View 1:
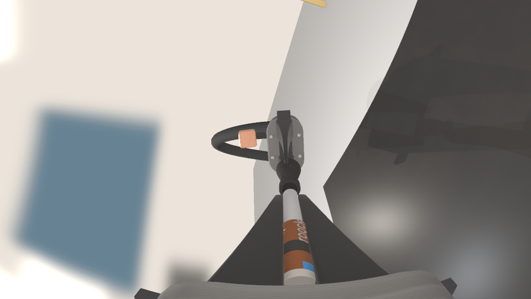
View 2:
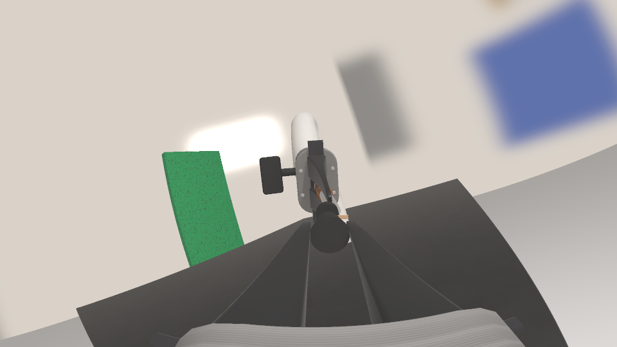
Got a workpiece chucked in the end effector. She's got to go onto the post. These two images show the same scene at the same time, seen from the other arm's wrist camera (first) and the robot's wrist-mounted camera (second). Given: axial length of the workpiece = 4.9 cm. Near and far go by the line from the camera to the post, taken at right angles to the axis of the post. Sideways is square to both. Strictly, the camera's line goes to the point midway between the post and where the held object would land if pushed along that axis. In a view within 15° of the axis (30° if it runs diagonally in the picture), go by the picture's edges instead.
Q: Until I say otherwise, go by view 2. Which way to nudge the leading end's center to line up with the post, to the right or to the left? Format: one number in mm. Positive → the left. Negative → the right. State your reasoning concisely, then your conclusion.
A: Leading end at (327, 211), post at (333, 211)
Gap along the axis ≈ 0.9 mm
Pushed straight on, it lands at (327, 211)
Its miss has a component of 6.1 px to the left
Scale that way ≈ 1.17 px/mm
Offset = 6.1 / 1.17 = 5.2 mm
So: -5.2
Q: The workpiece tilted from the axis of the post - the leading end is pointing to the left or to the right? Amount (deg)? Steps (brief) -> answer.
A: Leading end at (327, 211)
30 mm back along its center line: (328, 225)
If it were straight, that would be at (332, 224)
The difference has a component of 3.5 px to the left
At about 1.36 px/mm, that's 3.5 / 1.36 = 2.6 mm
Its tail end leans asin(2.6 / 30) = 5° that way, so its leading end points to the right
So: right, 5 degrees
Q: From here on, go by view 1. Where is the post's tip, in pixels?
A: (290, 195)
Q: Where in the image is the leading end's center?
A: (289, 189)
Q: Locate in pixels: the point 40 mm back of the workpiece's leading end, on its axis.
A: (288, 173)
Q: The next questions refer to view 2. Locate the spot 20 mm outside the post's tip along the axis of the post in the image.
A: (337, 219)
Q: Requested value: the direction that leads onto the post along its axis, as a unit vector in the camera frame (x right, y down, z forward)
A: [-0.06, -0.16, 0.98]
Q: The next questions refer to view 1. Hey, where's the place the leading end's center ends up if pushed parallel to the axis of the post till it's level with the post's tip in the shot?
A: (289, 189)
